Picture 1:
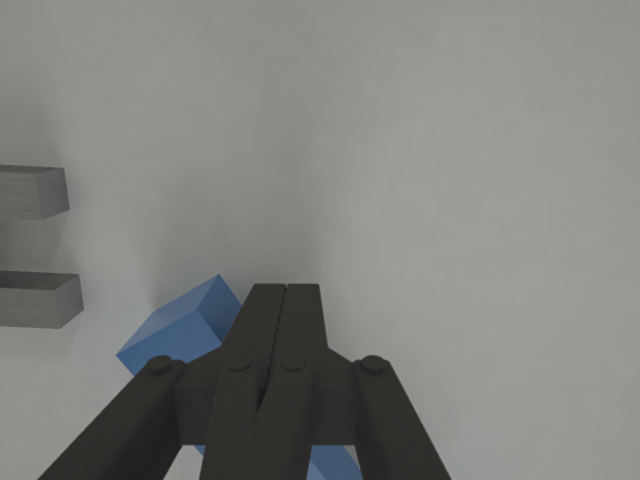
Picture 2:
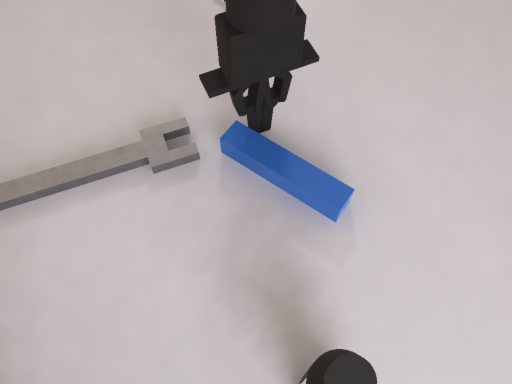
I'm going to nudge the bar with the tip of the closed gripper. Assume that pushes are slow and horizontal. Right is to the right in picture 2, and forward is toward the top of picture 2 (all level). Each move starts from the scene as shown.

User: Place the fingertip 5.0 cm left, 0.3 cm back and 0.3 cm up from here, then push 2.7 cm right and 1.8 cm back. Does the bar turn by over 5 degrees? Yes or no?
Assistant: No

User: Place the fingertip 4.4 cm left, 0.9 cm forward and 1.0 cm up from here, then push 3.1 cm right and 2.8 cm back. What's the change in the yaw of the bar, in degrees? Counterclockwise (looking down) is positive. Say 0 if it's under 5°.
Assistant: 0

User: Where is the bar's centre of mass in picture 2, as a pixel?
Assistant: [284, 169]

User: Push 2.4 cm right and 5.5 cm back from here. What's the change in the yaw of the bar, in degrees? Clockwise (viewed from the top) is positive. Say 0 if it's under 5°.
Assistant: -22

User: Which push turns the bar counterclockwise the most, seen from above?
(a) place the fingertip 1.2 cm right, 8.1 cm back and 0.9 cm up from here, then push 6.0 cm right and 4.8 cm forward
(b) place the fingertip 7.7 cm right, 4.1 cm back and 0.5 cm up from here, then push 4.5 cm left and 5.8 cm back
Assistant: (a)

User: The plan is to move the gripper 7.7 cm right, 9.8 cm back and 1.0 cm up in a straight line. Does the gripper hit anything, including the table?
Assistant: Yes

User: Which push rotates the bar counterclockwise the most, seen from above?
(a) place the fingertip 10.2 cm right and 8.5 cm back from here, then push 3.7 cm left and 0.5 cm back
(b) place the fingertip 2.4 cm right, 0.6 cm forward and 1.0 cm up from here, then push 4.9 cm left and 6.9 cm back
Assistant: (b)

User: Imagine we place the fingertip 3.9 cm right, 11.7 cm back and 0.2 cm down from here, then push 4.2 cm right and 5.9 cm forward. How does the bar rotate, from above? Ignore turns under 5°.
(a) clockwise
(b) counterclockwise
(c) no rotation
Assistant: b

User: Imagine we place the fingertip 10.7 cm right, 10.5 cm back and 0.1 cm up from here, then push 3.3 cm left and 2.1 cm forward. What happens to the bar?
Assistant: It slides along with almost no turn.

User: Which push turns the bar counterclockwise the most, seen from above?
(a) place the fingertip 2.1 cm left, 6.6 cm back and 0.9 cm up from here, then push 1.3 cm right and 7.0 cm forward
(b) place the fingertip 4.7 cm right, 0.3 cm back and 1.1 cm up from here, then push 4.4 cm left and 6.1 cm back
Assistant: (b)
